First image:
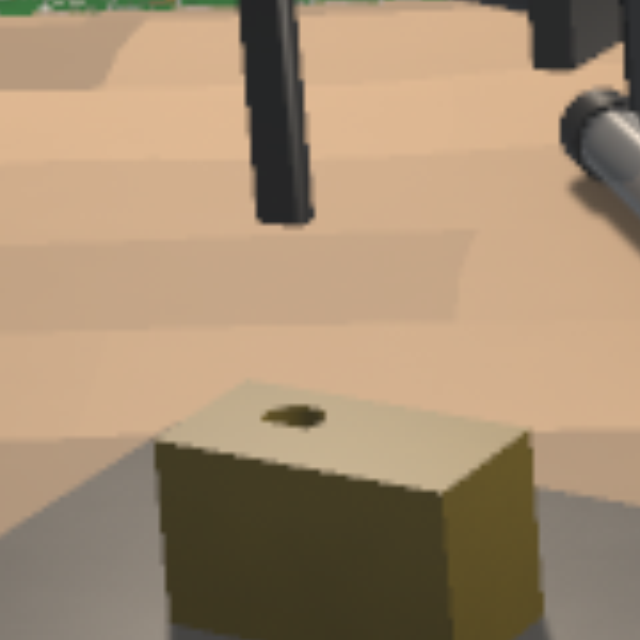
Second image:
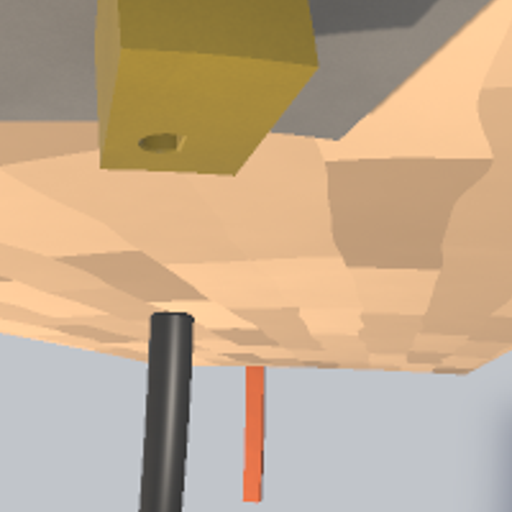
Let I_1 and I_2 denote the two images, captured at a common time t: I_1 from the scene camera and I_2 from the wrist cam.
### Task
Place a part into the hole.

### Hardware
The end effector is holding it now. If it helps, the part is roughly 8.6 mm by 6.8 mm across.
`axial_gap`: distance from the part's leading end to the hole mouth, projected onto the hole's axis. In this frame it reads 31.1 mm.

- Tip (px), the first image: (285, 221)
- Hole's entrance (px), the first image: (294, 417)
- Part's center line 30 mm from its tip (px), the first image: (268, 25)
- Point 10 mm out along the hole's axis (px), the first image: (288, 354)
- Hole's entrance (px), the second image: (166, 143)
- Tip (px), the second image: (175, 314)
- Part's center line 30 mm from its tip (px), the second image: (165, 492)
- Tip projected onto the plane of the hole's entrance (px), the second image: (169, 140)
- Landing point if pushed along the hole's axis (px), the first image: (301, 420)
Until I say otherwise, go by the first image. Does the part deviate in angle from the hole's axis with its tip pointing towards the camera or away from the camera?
Towards
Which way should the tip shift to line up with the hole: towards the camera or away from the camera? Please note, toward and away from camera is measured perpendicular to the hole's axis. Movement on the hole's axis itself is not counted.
Away
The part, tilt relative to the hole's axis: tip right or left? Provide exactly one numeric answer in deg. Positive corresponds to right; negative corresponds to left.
0
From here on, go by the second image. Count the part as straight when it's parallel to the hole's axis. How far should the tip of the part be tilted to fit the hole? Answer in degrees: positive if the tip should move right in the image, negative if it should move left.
-3°
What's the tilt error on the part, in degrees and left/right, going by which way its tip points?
3° right
